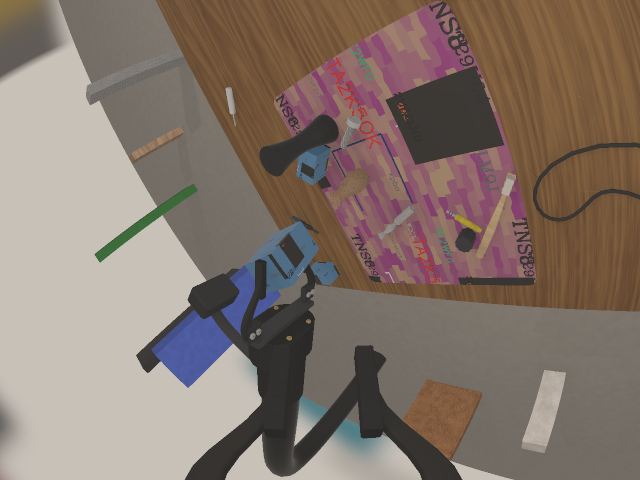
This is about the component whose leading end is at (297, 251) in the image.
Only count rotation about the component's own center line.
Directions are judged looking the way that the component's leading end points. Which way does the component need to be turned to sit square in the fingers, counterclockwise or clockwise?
Counterclockwise

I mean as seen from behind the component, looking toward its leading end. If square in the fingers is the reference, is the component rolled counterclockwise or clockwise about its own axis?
Clockwise

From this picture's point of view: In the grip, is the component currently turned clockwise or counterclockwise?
Counterclockwise
